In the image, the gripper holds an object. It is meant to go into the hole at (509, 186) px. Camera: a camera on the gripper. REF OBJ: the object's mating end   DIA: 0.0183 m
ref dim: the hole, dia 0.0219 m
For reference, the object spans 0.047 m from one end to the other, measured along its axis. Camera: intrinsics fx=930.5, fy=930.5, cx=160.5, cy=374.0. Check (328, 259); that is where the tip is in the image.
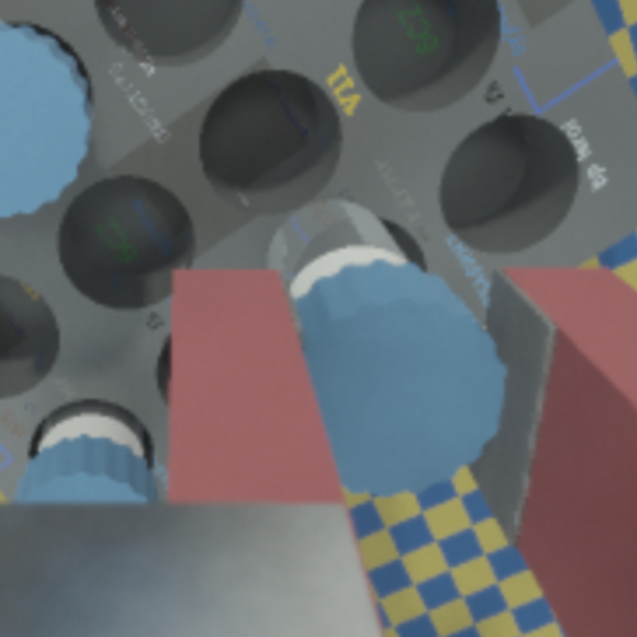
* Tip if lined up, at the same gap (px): (538, 202)
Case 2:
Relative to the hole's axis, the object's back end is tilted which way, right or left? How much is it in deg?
Left, 2.7 degrees
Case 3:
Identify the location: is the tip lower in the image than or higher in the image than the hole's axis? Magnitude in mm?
Lower, 8 mm
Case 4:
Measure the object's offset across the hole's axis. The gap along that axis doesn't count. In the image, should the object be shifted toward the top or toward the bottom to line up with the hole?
Toward the top
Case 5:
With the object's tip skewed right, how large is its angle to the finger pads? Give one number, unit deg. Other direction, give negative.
0.0
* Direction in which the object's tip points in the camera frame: [0.02, -0.43, 0.90]
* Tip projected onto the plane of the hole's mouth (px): (314, 239)
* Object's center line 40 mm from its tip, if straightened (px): (400, 362)
